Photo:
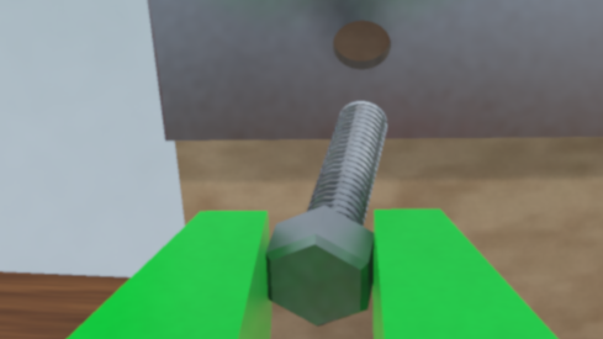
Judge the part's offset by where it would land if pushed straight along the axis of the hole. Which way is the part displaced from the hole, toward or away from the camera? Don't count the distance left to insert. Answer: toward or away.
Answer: away

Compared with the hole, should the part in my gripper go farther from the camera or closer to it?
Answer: It should go closer to the camera.

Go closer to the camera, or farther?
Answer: Closer.

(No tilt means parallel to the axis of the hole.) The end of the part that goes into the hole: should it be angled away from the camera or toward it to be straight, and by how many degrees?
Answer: Toward the camera, 6°

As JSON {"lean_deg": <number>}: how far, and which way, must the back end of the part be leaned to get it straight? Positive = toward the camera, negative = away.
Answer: {"lean_deg": -6}

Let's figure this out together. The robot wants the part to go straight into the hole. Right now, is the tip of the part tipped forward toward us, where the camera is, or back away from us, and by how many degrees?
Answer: Back away from us, 6 degrees.

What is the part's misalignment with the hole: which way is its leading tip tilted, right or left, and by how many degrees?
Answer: Right, 10 degrees

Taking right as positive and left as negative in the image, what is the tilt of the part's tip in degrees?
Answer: 10°

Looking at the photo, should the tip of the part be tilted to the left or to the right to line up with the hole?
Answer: To the left.
